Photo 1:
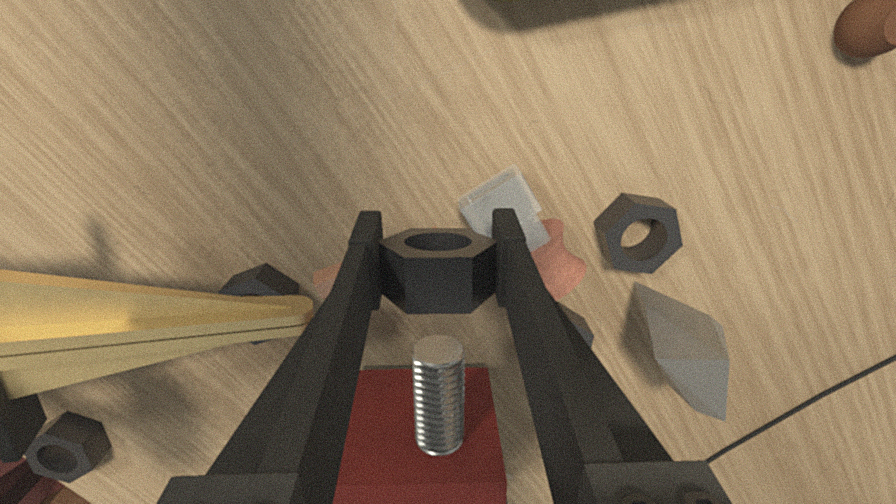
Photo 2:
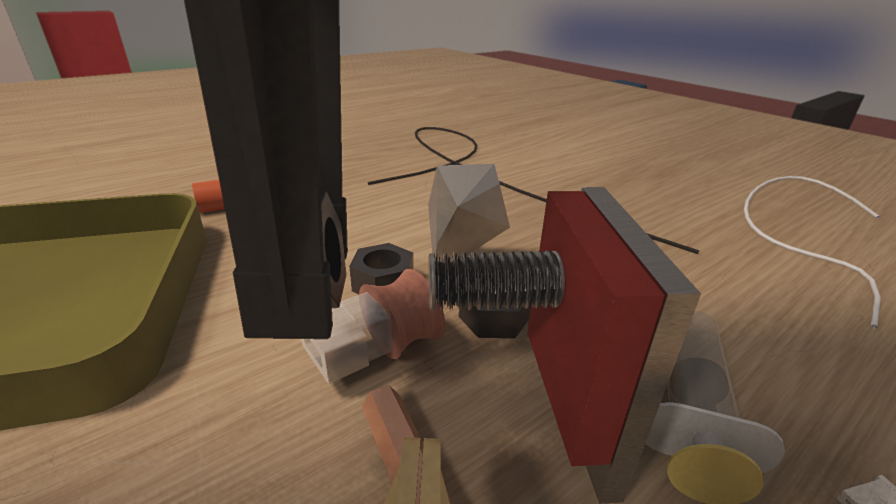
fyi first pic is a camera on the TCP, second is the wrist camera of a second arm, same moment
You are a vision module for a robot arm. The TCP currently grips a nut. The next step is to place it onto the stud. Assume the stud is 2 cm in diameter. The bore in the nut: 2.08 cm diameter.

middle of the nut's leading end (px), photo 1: [438, 292]
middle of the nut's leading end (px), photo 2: [333, 249]

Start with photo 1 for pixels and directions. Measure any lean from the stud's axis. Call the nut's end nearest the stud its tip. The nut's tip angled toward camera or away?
toward

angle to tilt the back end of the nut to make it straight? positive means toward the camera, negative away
+6°
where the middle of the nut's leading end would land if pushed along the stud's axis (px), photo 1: [439, 370]
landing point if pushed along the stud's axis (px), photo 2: [429, 248]
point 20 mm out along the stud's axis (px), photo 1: [437, 301]

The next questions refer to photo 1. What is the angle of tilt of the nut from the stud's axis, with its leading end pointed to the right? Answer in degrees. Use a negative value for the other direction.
-1
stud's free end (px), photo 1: [438, 348]
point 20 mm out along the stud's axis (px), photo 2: [368, 283]

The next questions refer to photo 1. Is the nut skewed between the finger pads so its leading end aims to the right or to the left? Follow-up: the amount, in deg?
1° left
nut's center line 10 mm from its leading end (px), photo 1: [438, 262]
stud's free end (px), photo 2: [429, 281]

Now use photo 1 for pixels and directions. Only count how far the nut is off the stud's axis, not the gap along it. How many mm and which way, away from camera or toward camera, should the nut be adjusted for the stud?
13 mm away from the camera.

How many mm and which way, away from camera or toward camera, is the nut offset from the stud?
13 mm toward the camera.
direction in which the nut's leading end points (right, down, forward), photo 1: [0.00, 0.95, 0.30]
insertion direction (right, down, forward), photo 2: [1.00, -0.02, 0.07]

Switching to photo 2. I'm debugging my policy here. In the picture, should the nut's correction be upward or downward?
Downward

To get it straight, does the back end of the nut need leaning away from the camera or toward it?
Toward the camera
